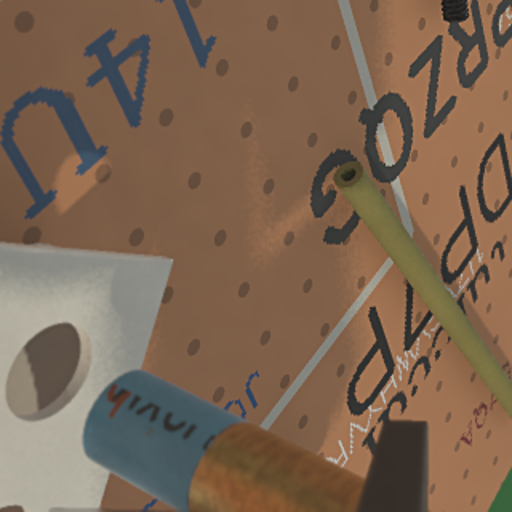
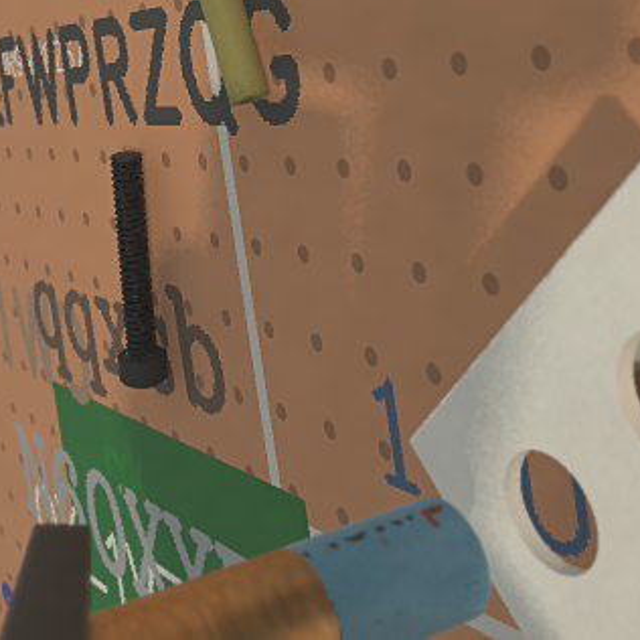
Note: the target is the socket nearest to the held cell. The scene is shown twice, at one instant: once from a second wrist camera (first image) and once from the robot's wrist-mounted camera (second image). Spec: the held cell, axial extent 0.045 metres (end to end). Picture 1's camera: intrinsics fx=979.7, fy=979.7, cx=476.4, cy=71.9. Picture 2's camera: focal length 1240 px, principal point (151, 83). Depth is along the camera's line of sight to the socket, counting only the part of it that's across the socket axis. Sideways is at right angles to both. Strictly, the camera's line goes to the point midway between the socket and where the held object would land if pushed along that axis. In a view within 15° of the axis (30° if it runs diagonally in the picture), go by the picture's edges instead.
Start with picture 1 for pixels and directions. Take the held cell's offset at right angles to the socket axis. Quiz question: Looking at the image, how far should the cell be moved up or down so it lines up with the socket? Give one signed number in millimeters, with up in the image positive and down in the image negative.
+0.9 mm
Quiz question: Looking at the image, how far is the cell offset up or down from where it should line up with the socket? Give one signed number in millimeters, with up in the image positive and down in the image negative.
-0.9 mm
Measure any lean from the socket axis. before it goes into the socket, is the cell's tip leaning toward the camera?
yes
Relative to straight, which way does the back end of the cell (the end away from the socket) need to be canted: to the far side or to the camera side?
Camera side
